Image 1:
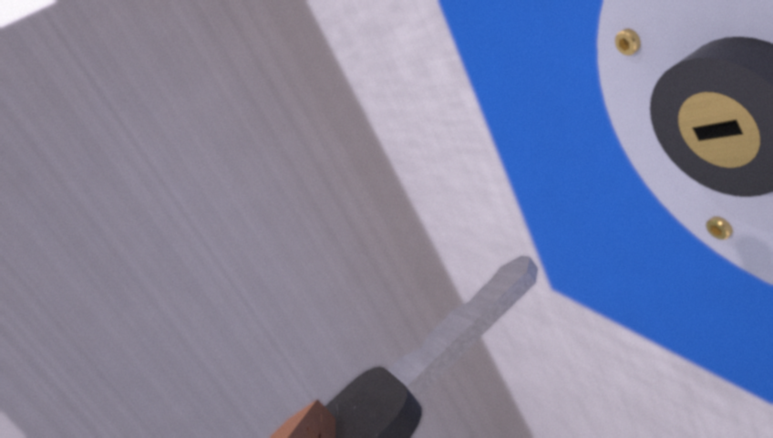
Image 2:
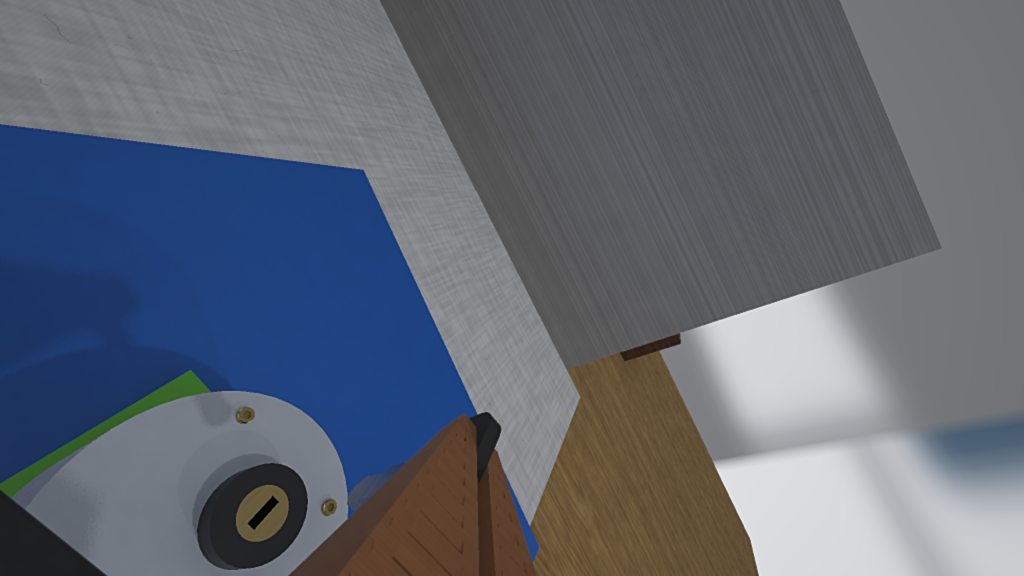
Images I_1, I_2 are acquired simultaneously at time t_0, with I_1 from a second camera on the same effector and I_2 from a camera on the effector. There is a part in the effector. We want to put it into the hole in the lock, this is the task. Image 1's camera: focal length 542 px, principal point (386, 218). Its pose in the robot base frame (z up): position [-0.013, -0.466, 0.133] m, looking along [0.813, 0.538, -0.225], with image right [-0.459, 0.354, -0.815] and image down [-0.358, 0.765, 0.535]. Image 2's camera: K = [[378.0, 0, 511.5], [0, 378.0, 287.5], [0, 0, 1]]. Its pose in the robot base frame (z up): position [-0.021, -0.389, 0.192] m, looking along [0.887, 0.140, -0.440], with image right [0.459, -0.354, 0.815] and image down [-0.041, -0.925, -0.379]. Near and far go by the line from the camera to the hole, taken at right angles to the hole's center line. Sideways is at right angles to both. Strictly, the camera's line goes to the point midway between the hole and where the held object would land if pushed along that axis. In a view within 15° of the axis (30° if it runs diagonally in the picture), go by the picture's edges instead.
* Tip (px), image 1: (529, 261)
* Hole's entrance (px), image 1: (716, 130)
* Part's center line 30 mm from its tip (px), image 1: (382, 401)
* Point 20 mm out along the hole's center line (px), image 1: (632, 192)
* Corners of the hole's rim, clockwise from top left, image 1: (691, 127), (736, 118), (744, 134), (698, 141)
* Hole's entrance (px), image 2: (263, 512)
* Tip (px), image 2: (354, 493)
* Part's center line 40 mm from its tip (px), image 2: (466, 455)
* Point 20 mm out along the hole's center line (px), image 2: (302, 503)
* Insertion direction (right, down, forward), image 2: [-0.81, 0.38, 0.44]
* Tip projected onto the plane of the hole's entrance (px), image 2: (266, 513)
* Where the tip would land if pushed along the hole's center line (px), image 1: (713, 126)
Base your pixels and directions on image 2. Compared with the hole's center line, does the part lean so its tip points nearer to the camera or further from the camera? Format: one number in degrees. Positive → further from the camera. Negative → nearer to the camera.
6
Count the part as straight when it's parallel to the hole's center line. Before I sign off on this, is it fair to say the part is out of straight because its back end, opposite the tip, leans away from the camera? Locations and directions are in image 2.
No
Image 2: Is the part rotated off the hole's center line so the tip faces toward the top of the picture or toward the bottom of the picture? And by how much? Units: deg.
Down, 3 degrees
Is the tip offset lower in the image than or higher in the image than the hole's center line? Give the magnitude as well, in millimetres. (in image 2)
0 mm
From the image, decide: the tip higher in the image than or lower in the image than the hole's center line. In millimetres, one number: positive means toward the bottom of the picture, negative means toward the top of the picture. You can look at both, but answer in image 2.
0
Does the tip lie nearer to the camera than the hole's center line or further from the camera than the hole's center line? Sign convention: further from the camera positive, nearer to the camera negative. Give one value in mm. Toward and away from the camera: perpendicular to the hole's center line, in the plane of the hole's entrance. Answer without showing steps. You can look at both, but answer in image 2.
1
